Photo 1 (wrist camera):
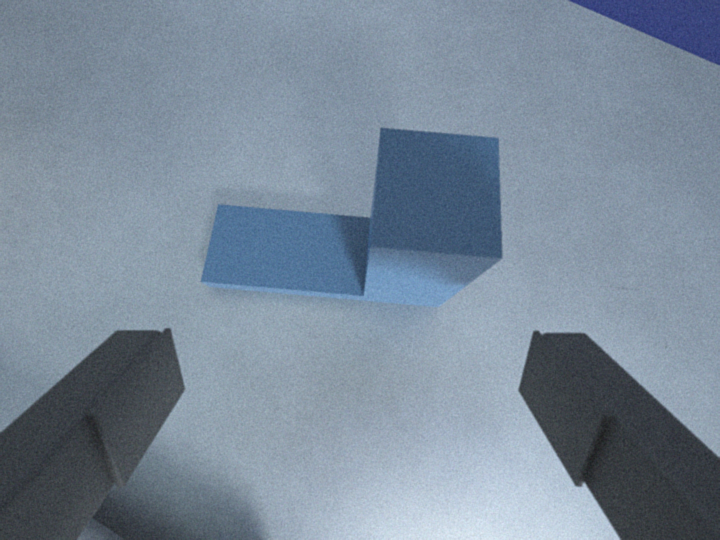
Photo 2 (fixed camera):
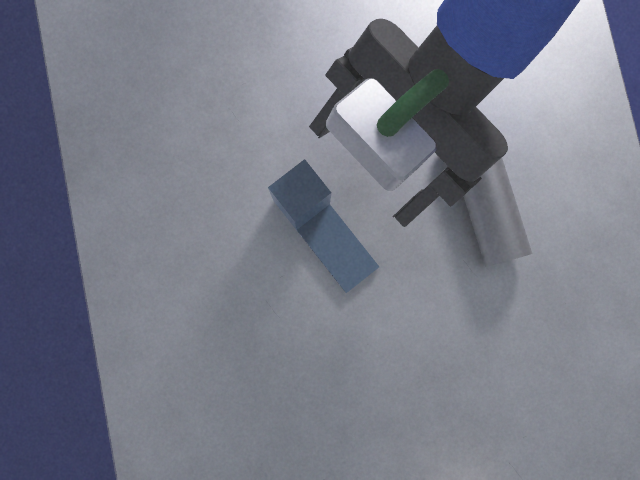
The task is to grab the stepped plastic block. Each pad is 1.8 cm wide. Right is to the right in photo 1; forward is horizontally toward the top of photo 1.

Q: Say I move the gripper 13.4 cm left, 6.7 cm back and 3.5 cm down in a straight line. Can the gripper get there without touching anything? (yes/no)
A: no
